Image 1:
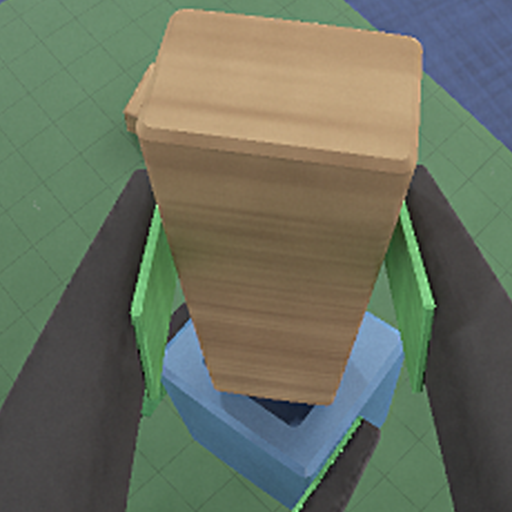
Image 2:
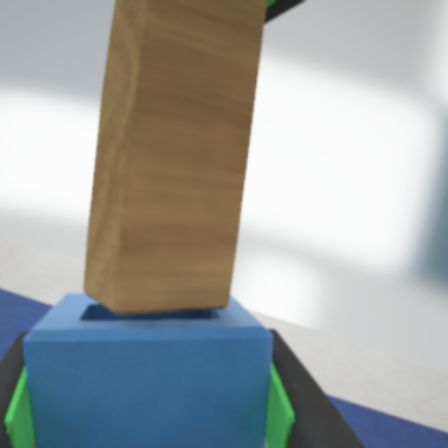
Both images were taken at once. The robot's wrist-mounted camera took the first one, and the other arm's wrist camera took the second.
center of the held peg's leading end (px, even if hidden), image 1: (277, 363)
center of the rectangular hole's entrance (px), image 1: (270, 366)
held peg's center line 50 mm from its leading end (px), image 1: (278, 296)
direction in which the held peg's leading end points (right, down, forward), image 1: [-0.08, 0.50, 0.86]
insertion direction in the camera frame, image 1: [-0.02, 0.59, 0.80]
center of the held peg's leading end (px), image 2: (155, 301)
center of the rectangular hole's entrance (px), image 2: (149, 310)
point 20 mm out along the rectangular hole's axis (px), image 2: (148, 227)
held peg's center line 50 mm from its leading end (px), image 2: (179, 96)
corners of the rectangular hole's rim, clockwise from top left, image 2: (88, 303), (209, 301), (222, 319), (77, 321)
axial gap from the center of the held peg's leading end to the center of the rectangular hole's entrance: 2.0 mm
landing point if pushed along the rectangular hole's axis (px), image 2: (155, 309)
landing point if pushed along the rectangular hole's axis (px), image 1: (277, 365)
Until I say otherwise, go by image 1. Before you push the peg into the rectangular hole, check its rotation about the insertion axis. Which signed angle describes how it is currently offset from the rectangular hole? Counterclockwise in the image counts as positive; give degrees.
+29.2°
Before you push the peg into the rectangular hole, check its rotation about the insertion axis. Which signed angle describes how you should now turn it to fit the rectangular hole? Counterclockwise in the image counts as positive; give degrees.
-29.2°
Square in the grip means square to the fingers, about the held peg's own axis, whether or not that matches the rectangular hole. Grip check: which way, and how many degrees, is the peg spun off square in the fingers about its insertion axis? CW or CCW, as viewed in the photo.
CW 9.1°
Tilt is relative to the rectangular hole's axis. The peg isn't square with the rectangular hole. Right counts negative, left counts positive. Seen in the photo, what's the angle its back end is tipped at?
-2.1°
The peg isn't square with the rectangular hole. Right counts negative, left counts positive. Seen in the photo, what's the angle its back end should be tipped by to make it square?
2.1°
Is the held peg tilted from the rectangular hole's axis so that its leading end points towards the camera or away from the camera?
away
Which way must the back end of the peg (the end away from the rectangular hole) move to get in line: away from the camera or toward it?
Away from the camera
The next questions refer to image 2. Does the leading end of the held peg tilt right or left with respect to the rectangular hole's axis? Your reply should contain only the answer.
left
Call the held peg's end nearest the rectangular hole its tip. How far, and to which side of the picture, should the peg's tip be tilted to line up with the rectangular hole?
6.2° to the right
